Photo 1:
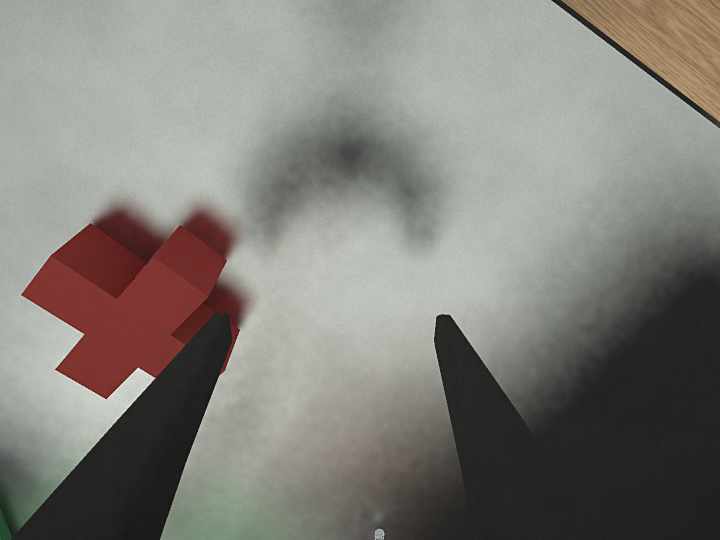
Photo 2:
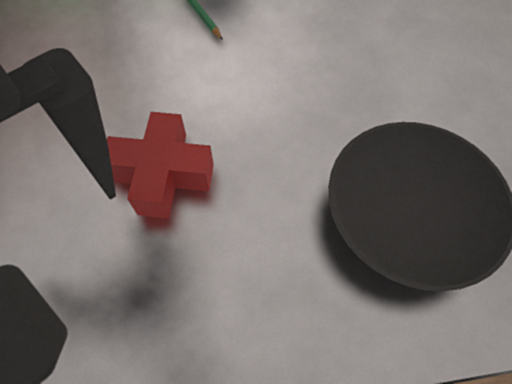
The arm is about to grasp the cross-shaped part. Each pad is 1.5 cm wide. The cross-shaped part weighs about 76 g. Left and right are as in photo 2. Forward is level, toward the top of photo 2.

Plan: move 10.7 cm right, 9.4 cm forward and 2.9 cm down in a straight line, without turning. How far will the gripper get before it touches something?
About 4.3 cm
